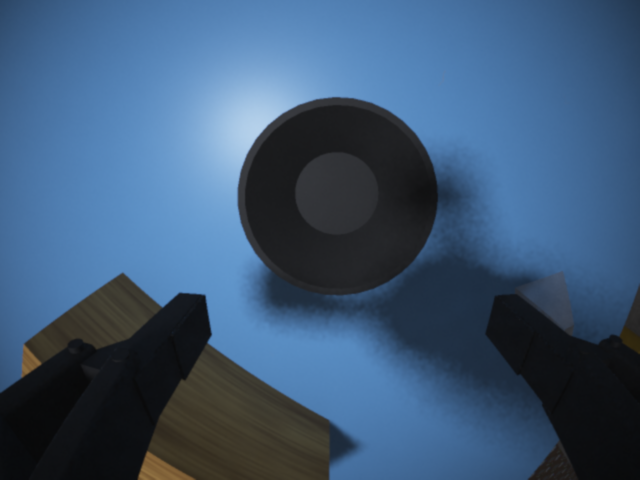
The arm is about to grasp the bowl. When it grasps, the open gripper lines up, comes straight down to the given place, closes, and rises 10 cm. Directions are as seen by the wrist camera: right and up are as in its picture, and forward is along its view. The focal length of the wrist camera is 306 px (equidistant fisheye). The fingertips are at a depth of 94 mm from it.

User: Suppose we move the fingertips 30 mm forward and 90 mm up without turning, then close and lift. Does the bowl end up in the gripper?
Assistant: No.
